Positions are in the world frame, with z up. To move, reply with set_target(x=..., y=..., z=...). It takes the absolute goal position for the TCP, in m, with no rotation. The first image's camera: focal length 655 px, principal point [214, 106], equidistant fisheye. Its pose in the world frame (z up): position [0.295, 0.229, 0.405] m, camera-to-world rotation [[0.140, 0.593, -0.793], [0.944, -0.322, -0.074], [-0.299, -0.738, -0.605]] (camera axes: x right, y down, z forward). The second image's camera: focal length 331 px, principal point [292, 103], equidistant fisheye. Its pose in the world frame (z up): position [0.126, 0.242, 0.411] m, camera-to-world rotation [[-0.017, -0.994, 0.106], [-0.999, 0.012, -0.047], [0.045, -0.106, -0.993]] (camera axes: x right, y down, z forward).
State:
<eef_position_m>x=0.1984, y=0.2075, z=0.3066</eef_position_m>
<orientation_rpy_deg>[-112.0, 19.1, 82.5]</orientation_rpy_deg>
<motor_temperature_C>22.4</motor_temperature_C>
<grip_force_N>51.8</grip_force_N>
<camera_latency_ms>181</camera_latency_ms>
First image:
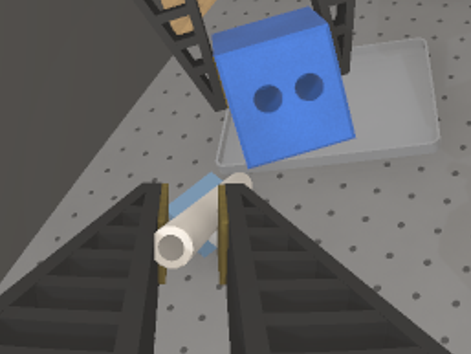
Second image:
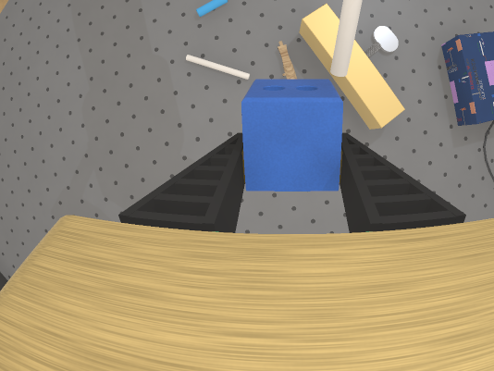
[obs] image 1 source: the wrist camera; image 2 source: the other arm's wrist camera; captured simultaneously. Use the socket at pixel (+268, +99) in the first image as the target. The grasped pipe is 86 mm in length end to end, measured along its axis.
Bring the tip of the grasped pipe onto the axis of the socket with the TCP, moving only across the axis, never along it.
set_target(x=0.1907, y=0.2238, z=0.3269)
